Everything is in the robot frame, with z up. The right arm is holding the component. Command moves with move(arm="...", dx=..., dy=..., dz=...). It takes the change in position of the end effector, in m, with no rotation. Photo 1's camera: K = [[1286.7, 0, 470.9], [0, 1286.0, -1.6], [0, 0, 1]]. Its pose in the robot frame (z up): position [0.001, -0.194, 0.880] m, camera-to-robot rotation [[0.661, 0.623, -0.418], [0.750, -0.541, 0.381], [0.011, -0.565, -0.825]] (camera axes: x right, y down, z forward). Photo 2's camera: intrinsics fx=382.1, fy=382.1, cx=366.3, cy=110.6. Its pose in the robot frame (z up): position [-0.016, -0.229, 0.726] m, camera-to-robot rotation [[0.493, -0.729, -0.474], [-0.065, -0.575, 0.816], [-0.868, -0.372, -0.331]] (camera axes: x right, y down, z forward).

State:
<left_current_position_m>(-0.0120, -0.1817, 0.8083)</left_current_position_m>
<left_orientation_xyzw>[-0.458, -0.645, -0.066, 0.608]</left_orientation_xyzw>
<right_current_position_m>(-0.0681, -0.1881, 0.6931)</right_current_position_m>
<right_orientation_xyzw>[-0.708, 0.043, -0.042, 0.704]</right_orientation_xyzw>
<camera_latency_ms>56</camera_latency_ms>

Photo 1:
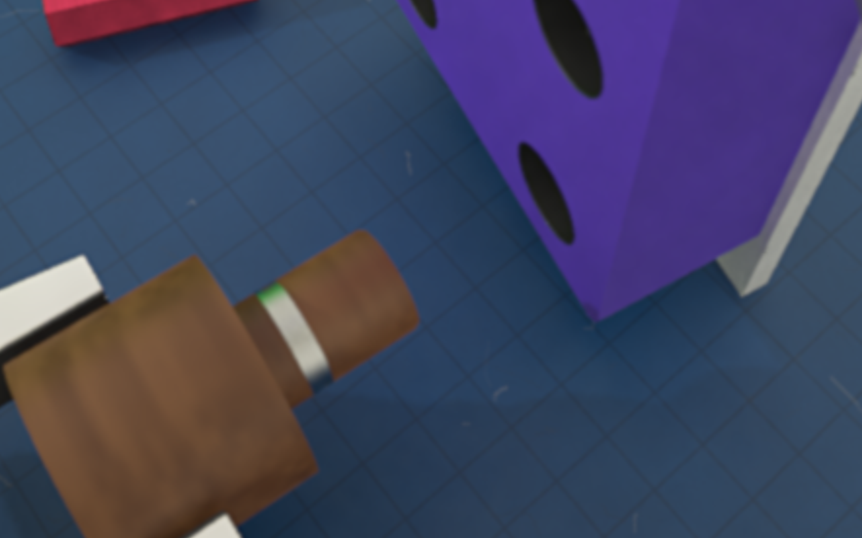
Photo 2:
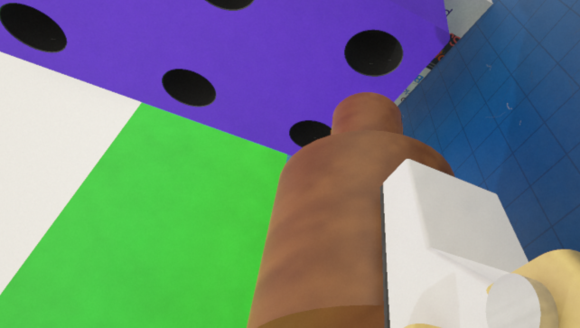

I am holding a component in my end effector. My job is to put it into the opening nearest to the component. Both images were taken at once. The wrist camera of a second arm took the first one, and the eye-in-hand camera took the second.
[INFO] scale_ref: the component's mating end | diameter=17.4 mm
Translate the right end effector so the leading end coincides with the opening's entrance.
move(arm="right", dx=0.0049, dy=0.0283, dz=-0.0017)
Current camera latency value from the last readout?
56 ms
